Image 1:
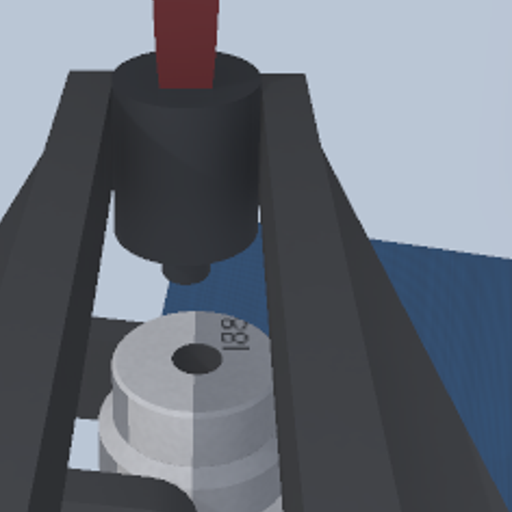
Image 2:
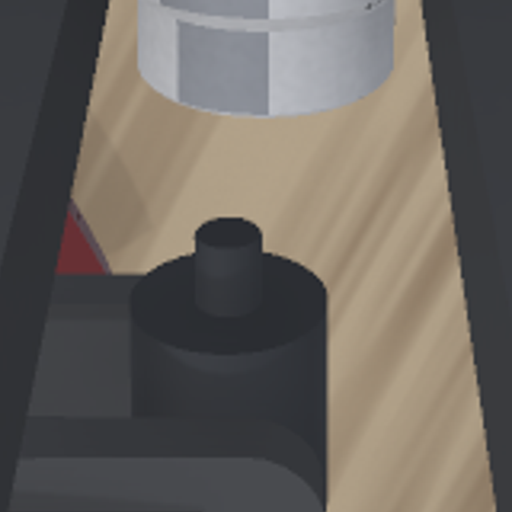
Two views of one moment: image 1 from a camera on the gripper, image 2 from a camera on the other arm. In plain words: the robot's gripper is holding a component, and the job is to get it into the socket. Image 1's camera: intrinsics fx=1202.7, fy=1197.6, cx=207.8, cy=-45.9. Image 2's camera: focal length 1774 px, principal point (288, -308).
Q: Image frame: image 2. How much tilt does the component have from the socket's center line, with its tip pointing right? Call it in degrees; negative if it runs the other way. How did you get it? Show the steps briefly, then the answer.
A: Tip at (228, 232)
10 mm back along its center line: (229, 361)
If it were straight, that would be at (229, 361)
The difference has a component of 0.0 px right
At about 14.06 px/mm, that's 0.0 / 14.06 = 0.0 mm
Its tail end leans asin(0.0 / 10) = 0° that way
=> 0

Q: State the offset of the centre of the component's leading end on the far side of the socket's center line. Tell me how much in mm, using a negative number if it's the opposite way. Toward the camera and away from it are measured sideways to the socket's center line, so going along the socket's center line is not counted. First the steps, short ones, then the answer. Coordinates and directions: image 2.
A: Image 2: tip at (228, 232), socket at (266, 64)
Image 1: tip at (186, 272), socket at (197, 358)
Let g be the gap along the axis, d the offset away from image 2's camera, and s the offset to the right in image 2
s ≈ -2.7 mm
In image 2 it looks 11.5 mm out along the axis: 0.92 g - 0.4 d = 11.5
In image 1 it looks -1.2 mm across the axis (right is positive): 1.0 d + 0.03 s = -1.2
Solving: g = 12.0 mm, d = -1.1 mm
=> -1.1
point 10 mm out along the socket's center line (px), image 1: (198, 275)
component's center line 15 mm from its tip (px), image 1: (186, 135)
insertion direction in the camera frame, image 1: [-0.01, 0.95, 0.30]
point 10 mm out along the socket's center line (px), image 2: (266, 198)
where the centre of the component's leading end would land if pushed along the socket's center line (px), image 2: (227, 71)
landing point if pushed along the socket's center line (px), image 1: (185, 374)

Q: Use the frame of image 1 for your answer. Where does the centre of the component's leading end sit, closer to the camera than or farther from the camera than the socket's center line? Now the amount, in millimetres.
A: 2.6 mm closer

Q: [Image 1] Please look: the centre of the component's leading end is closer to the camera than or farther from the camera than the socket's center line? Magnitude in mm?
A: 2.6 mm closer
